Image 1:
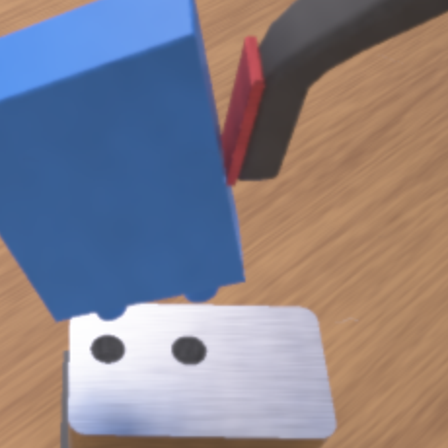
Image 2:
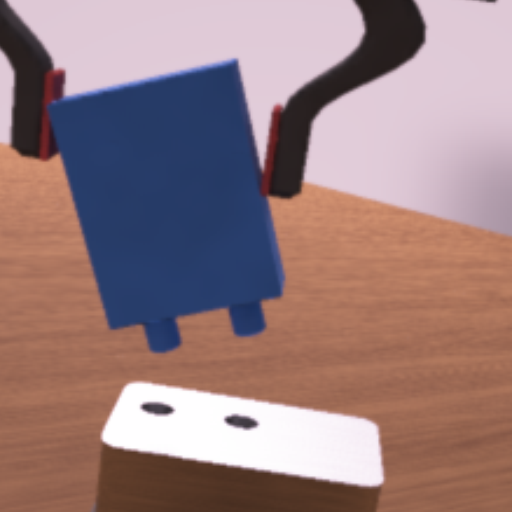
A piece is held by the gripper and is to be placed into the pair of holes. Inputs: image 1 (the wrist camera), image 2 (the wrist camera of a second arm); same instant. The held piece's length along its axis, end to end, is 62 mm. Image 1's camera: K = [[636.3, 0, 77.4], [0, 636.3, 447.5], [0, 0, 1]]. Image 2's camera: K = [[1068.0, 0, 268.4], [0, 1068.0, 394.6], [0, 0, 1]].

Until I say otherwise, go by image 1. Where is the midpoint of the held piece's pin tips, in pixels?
(156, 299)

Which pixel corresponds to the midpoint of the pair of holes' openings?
(148, 349)

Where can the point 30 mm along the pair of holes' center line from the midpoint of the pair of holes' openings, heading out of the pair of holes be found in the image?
(163, 271)

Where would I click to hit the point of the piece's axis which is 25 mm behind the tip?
(125, 223)

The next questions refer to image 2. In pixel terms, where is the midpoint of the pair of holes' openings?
(199, 415)

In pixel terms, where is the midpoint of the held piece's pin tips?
(208, 340)

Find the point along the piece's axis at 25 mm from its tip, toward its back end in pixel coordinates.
(183, 241)

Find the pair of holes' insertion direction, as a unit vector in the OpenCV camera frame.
[-0.15, 0.92, 0.37]

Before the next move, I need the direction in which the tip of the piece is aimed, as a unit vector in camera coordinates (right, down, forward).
[0.21, 0.91, 0.35]

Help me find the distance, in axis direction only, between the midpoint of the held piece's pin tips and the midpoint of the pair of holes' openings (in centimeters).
1.99

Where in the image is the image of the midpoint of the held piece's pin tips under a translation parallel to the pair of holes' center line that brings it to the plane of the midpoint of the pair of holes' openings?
(198, 414)

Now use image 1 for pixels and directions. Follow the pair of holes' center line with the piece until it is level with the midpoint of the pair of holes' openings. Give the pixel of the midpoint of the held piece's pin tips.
(147, 348)

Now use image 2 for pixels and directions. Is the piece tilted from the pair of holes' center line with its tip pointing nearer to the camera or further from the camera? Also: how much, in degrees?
1° nearer
